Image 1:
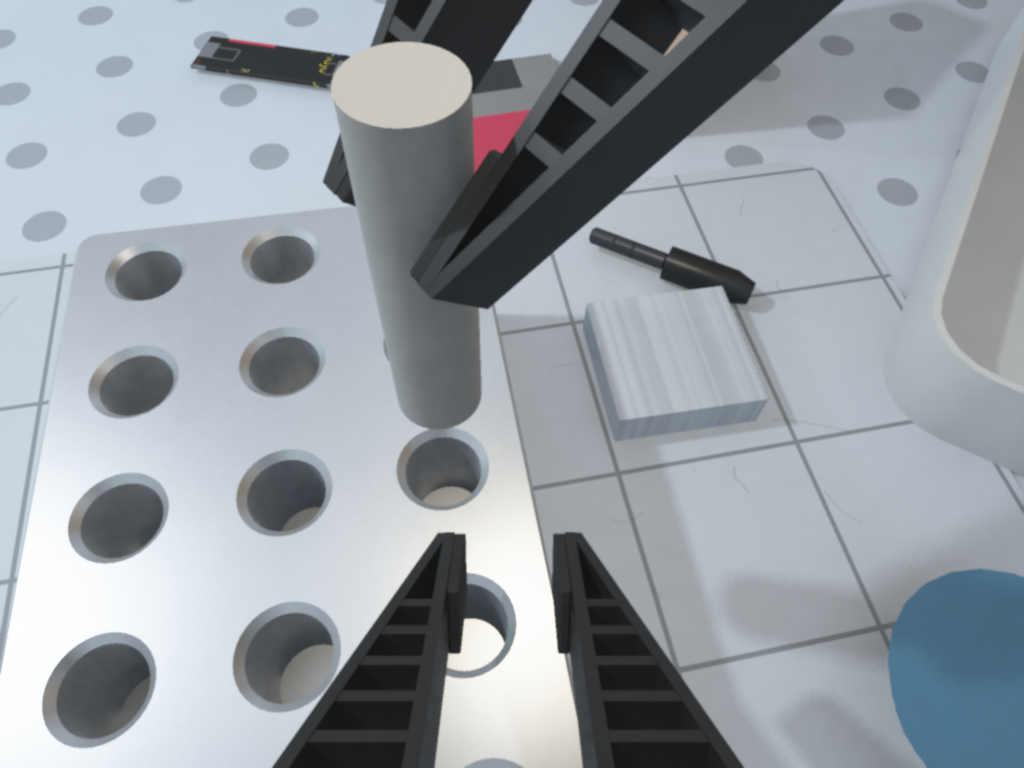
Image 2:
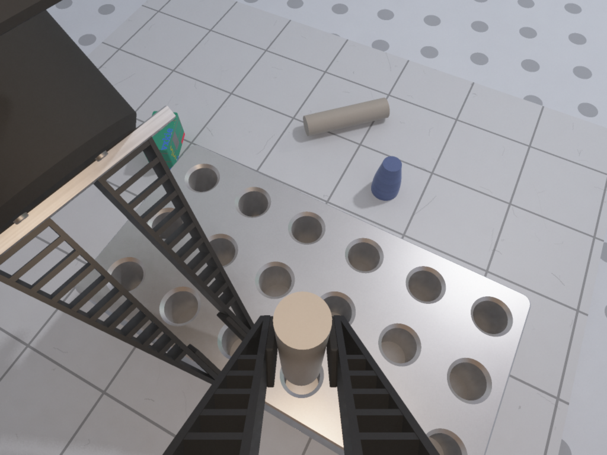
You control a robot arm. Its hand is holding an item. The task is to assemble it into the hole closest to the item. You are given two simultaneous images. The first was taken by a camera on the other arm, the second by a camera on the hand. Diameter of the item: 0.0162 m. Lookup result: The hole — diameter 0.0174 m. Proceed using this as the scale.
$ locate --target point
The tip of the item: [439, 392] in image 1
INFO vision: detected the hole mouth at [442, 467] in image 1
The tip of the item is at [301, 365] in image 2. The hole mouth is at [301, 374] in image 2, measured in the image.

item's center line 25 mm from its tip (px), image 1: [429, 311]
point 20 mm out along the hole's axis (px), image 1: [436, 424]
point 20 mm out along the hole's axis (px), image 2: [301, 366]
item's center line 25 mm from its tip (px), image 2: [301, 352]
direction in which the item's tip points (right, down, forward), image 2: [-0.01, 0.46, 0.89]
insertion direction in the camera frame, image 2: [0.00, 0.47, 0.88]
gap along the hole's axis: 31.2 mm
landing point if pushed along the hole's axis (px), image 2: [301, 377]
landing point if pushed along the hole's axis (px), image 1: [448, 464]
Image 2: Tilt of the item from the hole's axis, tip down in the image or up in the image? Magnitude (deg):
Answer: 0°
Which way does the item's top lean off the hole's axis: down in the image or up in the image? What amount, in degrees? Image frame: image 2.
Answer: 0°
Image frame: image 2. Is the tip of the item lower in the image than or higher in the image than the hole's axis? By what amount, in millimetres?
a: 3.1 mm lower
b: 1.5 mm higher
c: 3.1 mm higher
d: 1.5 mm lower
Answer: d
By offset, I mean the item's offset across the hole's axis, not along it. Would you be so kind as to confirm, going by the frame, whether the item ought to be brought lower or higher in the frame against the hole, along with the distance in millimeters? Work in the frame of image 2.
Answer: Higher, 1.5 mm
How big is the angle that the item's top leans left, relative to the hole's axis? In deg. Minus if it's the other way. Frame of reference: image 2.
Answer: -1
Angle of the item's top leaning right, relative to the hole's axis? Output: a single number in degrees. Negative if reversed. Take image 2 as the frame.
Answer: 1
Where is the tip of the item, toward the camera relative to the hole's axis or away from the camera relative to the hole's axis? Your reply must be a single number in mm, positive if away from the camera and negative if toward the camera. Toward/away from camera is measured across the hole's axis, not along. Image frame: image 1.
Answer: 0.6
